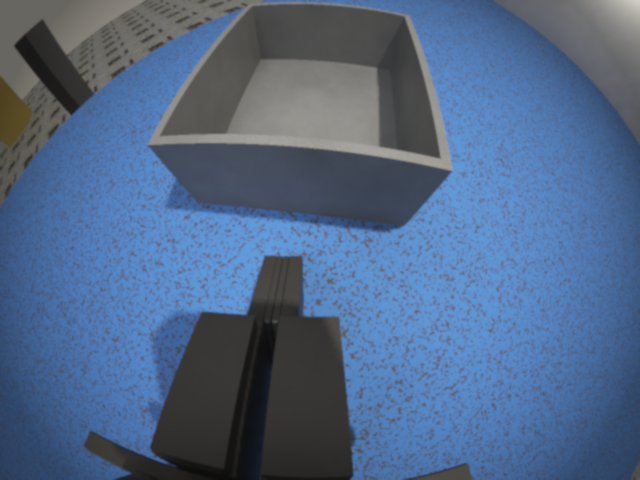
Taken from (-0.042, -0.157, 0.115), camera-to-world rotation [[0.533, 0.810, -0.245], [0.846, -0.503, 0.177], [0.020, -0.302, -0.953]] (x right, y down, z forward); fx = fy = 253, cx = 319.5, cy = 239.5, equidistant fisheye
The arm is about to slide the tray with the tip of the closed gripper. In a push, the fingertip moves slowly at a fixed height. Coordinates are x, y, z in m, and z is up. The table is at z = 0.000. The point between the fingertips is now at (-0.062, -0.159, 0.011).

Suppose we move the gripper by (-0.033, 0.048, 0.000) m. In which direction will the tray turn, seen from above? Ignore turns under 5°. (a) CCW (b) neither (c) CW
a
